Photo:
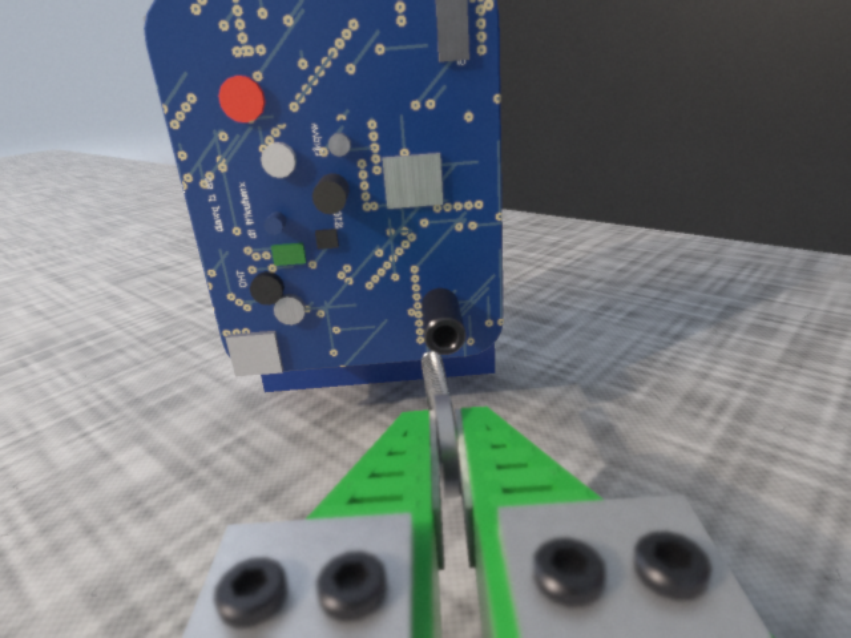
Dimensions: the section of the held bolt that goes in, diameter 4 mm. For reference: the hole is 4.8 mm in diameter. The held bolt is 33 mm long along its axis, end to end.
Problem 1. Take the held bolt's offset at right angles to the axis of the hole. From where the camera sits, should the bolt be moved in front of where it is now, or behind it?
in front
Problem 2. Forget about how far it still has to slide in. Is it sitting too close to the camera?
No
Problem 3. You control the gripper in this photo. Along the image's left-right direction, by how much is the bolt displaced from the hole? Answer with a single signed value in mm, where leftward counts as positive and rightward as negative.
+3.1 mm
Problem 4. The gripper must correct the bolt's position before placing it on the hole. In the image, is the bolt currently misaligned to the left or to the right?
To the left
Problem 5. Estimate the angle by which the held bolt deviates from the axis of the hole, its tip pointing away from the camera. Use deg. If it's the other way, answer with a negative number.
-1
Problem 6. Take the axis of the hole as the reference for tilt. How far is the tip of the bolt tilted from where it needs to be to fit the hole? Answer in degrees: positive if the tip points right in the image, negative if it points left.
-2°
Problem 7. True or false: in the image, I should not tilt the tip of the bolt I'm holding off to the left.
True
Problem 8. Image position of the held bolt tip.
[431, 360]
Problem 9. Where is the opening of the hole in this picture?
[445, 337]
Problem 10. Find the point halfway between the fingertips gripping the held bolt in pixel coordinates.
[446, 436]
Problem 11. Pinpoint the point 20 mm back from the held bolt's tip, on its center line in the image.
[442, 423]
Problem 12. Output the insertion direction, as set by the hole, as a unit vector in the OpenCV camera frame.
[-0.04, -0.42, 0.91]
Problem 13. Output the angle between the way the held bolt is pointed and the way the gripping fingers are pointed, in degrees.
4
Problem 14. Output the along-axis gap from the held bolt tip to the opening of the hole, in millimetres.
2.5
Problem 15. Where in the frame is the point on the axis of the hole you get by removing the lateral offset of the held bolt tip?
[446, 343]
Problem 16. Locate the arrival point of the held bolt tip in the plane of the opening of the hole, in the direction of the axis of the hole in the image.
[431, 353]
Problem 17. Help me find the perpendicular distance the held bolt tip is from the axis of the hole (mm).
4.4
